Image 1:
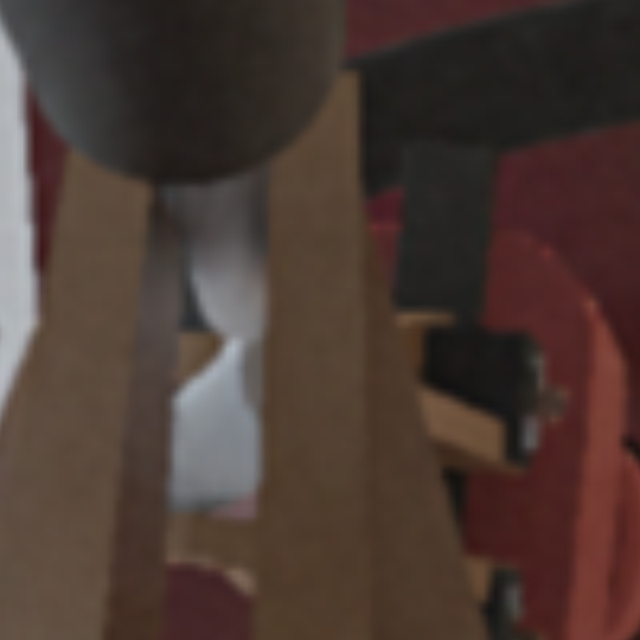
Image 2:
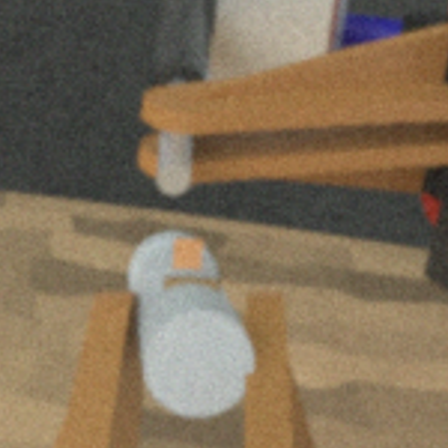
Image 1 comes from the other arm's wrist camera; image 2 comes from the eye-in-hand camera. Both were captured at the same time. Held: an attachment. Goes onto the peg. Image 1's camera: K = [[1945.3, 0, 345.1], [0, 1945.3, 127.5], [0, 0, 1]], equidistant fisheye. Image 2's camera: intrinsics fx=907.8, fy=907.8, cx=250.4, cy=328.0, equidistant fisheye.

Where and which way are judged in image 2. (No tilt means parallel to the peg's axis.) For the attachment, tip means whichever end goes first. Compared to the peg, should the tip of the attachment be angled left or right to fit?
Right.

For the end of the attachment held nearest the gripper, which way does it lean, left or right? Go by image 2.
right

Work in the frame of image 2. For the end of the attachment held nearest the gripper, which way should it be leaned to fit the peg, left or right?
left

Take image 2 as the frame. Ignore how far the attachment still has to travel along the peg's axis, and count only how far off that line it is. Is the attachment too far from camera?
Yes

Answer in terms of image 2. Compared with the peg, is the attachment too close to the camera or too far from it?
Too far

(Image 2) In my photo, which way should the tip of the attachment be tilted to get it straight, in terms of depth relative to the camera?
Toward the camera
